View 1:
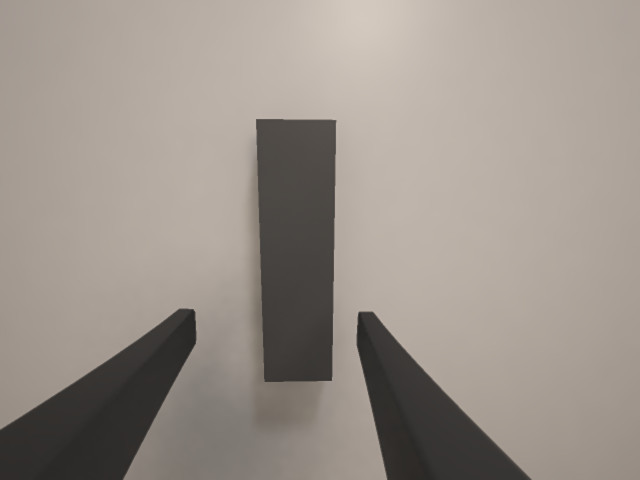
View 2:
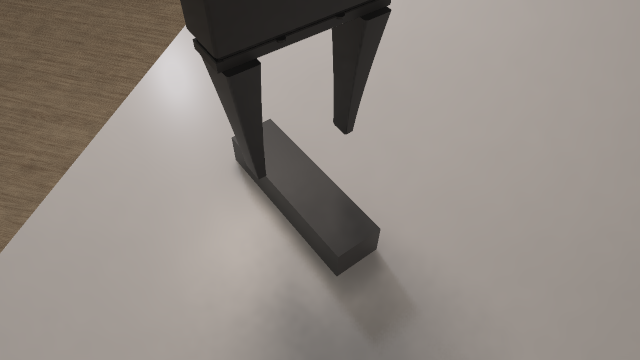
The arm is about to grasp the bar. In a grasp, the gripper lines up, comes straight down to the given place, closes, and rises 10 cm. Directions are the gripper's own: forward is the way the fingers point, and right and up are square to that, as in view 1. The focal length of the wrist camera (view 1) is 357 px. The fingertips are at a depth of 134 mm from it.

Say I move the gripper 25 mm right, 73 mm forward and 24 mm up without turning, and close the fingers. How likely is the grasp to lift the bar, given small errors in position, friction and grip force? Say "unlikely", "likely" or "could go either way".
unlikely

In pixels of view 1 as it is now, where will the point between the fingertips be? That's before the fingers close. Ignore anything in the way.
(333, 227)

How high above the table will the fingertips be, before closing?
-1 mm

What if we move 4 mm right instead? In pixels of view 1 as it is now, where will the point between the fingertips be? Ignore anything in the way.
(287, 326)
